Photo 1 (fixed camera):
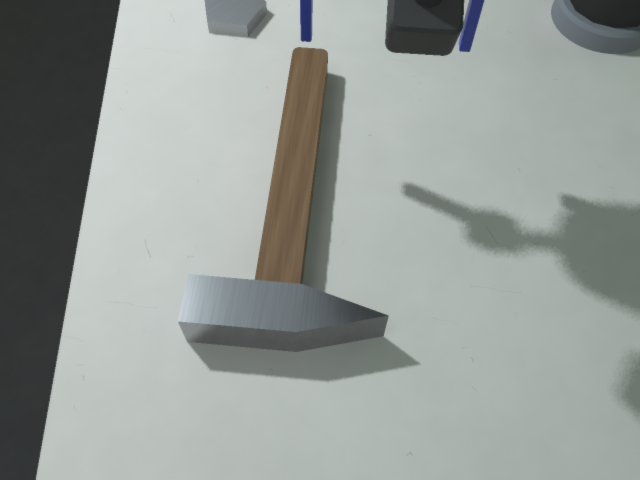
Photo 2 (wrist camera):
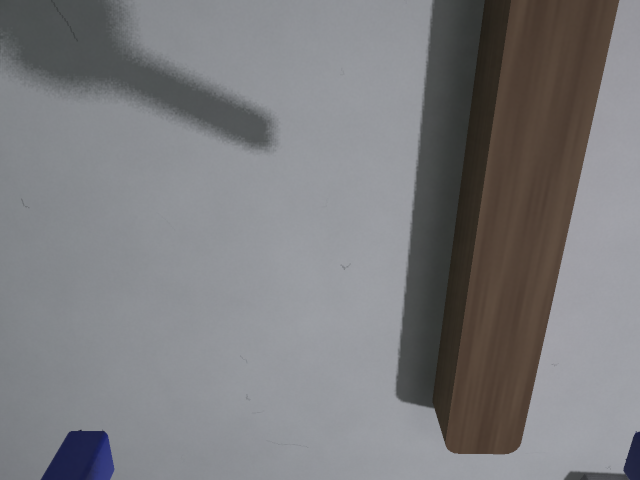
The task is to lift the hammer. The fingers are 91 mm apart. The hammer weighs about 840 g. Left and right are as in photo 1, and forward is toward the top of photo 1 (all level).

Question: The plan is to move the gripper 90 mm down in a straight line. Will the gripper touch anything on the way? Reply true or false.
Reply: true
